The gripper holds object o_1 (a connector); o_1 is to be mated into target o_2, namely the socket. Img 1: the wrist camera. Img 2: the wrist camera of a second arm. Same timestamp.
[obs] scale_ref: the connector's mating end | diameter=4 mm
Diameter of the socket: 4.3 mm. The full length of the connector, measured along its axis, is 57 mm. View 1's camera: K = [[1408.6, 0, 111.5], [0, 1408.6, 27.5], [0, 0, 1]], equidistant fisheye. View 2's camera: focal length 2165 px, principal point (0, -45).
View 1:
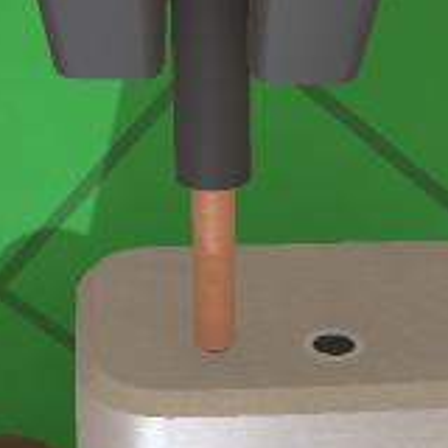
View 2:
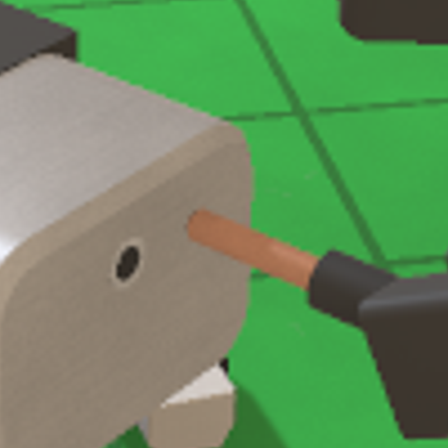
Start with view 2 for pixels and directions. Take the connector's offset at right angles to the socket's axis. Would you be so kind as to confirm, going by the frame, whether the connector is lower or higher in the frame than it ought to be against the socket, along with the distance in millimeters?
Higher, 7.3 mm
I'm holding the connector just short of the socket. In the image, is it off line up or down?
up
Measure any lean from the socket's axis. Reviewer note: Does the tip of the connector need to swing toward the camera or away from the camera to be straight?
The tip needs to swing 3° away from the camera.
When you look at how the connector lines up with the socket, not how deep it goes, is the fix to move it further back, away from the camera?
No
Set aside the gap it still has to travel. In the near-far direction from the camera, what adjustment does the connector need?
Move it nearer the camera.
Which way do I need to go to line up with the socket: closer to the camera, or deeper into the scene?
Closer to the camera.
